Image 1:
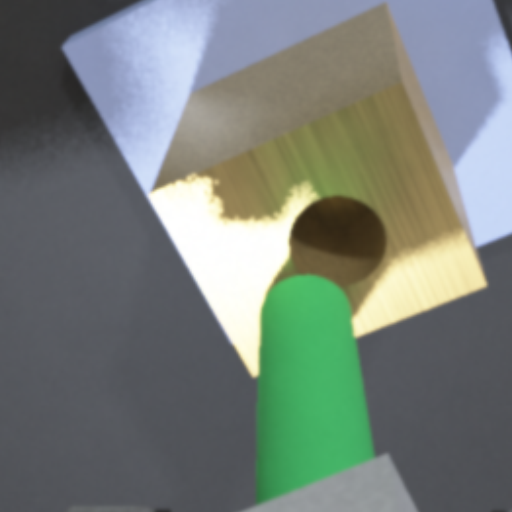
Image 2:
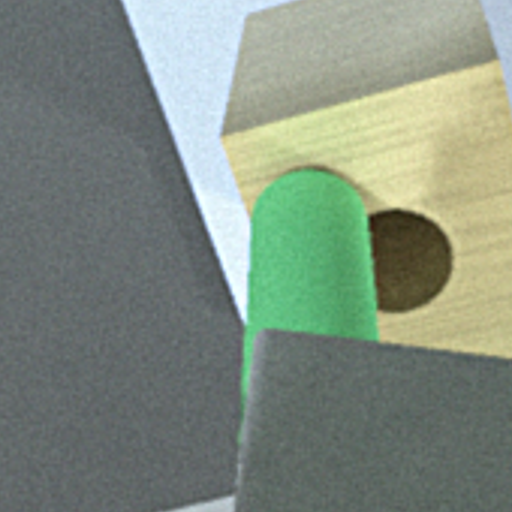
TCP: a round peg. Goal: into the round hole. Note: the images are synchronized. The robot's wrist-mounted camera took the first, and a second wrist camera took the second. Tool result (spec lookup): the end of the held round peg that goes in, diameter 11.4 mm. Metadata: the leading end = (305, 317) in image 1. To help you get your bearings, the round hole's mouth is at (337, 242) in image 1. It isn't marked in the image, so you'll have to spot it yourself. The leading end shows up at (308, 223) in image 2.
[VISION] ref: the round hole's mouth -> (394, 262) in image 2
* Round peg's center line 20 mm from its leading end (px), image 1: (311, 400)
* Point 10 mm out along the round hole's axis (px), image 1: (337, 279)
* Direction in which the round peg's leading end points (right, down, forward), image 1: [-0.04, -0.49, 0.87]
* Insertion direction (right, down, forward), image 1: [0.02, -0.52, 0.85]
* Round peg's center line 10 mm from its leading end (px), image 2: (310, 276)
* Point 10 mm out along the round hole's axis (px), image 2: (398, 311)
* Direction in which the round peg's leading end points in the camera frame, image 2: [-0.02, -0.57, 0.82]
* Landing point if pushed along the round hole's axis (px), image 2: (308, 215)
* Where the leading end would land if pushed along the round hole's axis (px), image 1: (305, 311)
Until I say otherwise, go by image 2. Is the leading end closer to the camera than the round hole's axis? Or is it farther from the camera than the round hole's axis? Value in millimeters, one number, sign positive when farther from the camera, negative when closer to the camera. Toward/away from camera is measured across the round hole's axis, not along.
-5.3
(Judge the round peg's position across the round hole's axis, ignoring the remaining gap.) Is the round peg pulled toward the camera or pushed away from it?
pulled
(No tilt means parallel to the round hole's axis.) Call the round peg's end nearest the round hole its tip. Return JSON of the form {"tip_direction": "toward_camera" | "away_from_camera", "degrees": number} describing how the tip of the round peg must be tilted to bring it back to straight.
{"tip_direction": "away_from_camera", "degrees": 3}
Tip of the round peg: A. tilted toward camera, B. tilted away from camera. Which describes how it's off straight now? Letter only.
A
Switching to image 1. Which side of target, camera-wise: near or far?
Far.
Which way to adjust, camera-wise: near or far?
Near.
